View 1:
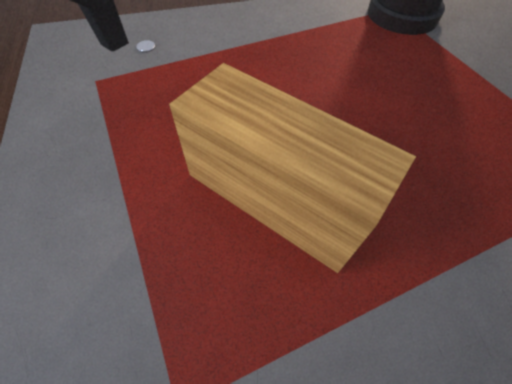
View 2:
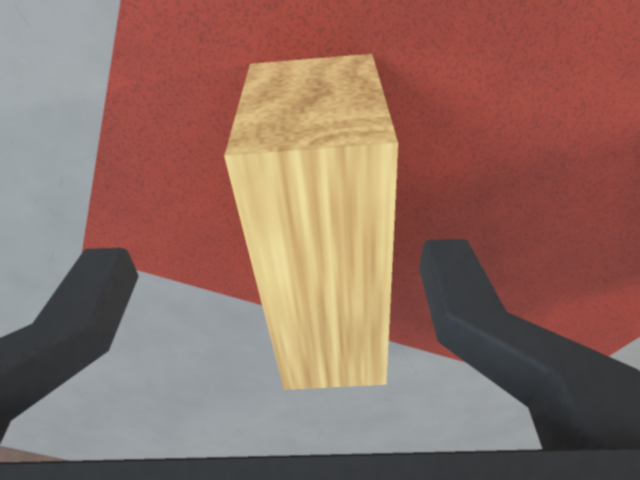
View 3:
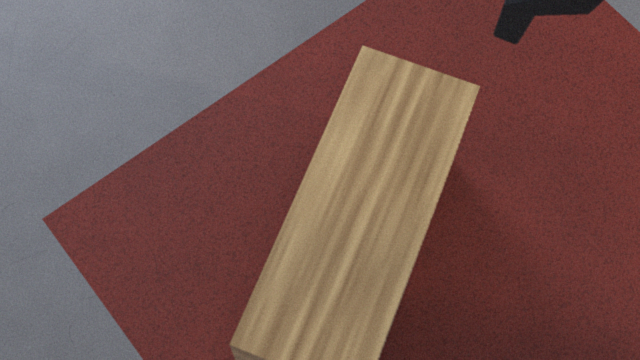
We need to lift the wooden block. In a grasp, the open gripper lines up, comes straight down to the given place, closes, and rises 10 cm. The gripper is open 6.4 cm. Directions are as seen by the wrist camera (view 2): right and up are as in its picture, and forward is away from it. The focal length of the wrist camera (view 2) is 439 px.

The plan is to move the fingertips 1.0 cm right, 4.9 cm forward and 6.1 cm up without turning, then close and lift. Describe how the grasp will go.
The fingers miss it, and close on air.

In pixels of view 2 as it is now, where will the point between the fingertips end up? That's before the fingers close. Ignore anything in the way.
(321, 72)
